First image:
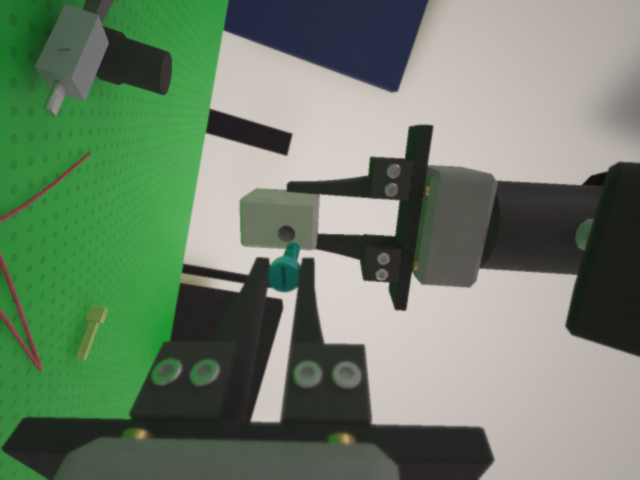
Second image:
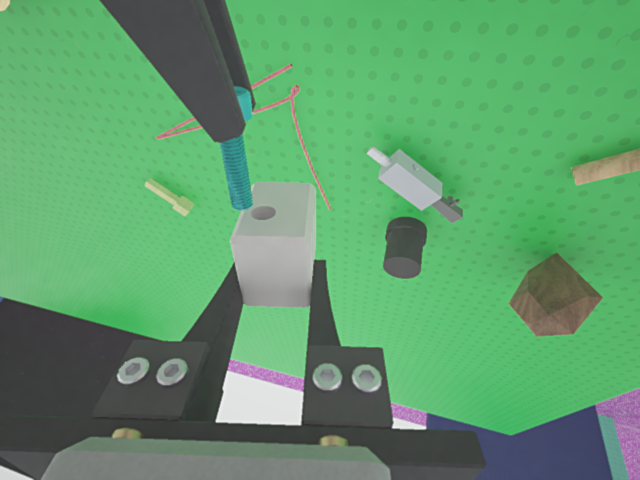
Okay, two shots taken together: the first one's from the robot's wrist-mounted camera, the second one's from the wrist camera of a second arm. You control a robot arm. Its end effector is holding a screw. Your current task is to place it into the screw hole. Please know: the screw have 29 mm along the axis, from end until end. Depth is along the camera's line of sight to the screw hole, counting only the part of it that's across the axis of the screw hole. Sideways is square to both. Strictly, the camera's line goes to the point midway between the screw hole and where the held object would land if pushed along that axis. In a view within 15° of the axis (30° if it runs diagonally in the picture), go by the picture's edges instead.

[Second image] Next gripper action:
Shift the screw 5.4 mm right and 2.2 mm farther from the camera. Then guide it straight in.
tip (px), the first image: (293, 248)
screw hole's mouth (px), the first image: (286, 234)
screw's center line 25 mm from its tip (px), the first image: (285, 272)
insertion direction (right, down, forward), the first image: [0.03, -0.30, 0.95]
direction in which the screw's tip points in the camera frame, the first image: [0.03, -0.30, 0.95]
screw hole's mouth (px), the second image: (263, 212)
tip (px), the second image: (242, 205)
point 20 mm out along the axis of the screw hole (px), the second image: (255, 147)
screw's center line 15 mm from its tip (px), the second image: (233, 153)
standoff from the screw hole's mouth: 4.8 mm
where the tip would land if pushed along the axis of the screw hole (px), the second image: (245, 219)
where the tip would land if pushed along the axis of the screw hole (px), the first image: (294, 244)
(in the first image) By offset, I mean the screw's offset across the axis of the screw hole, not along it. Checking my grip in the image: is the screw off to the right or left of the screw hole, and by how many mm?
Right, 4.9 mm
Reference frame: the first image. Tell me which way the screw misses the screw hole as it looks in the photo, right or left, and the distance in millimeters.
Right, 4.9 millimeters
